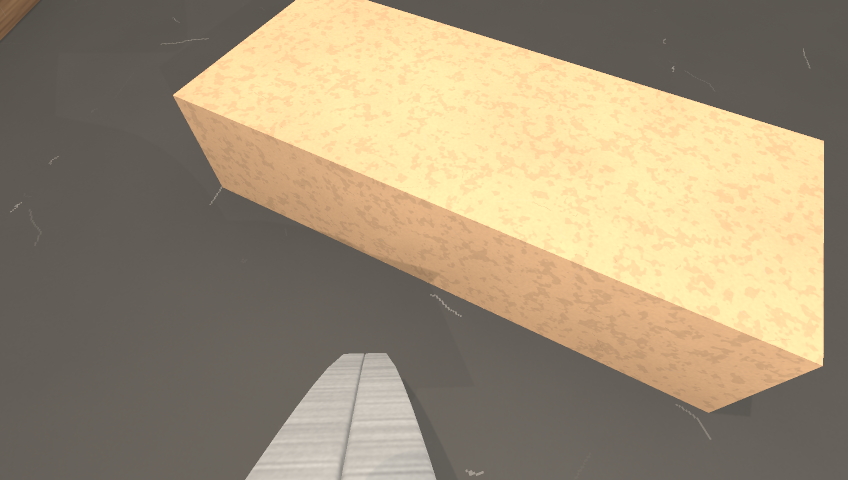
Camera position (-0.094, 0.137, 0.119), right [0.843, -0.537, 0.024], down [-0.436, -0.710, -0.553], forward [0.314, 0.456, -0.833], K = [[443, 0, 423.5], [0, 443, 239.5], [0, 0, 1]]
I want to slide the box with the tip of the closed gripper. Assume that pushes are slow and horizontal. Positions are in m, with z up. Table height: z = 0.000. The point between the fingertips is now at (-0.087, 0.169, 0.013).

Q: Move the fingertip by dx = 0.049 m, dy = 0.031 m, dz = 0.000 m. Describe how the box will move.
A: It slides along with almost no turn.

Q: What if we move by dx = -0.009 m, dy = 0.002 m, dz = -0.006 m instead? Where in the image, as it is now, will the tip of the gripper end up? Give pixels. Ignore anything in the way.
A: (333, 396)
